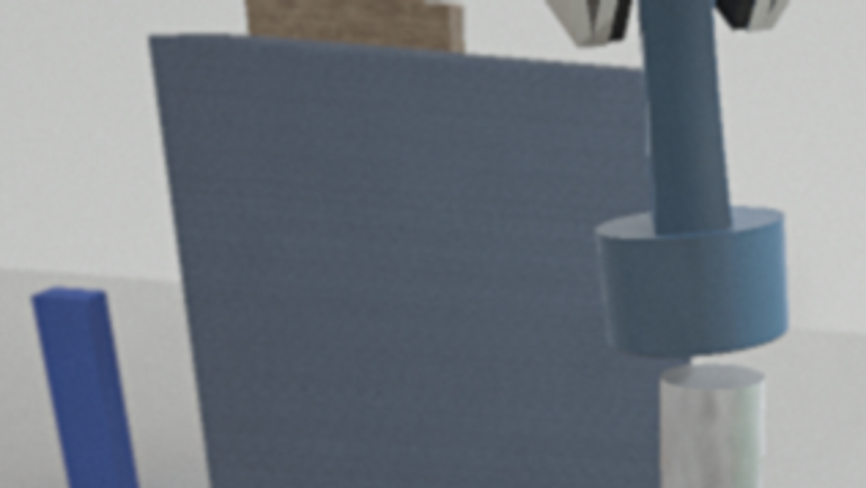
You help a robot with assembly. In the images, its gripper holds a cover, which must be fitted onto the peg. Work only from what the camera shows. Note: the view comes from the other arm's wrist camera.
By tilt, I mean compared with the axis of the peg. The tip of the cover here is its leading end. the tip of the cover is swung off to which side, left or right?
right
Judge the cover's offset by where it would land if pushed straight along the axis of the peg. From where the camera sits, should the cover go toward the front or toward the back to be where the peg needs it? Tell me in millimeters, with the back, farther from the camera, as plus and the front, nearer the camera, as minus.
-3.1 mm
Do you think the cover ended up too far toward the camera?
No
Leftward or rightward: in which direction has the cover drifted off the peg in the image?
Leftward
